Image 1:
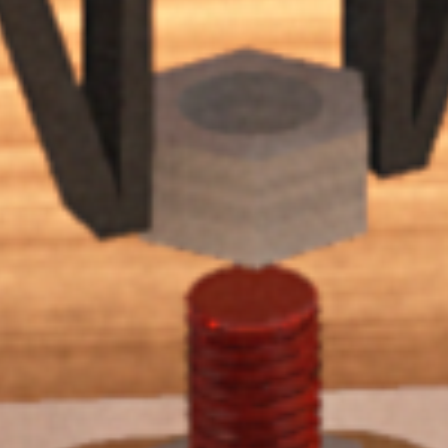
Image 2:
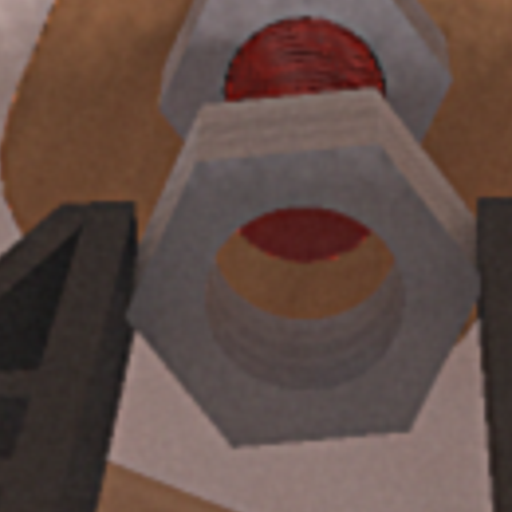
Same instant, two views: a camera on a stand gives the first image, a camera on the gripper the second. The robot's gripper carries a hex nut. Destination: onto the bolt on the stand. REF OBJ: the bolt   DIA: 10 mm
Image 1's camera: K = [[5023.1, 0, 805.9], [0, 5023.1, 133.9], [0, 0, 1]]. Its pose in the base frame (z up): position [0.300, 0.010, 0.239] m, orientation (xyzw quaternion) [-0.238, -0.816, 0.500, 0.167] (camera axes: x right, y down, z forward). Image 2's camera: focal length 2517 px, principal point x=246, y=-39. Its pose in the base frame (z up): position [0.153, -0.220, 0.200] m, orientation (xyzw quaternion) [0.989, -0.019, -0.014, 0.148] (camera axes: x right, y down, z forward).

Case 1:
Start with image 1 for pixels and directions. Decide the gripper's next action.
It's lined up and straight, so slide it straight on.
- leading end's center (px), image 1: x=251, y=209
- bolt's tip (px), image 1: x=252, y=292
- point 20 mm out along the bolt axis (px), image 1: x=248, y=41
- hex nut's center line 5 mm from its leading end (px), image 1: x=251, y=147
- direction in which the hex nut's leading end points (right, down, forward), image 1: [-0.04, 0.89, 0.45]
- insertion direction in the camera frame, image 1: [-0.03, 0.90, 0.44]
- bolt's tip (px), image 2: x=304, y=187
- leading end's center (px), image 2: x=304, y=233
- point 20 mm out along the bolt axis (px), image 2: x=305, y=342
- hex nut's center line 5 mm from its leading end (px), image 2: x=304, y=271
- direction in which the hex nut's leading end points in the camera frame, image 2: [0.02, -0.29, 0.96]
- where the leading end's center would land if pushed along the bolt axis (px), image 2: x=304, y=186
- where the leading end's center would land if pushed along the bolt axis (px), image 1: x=253, y=293
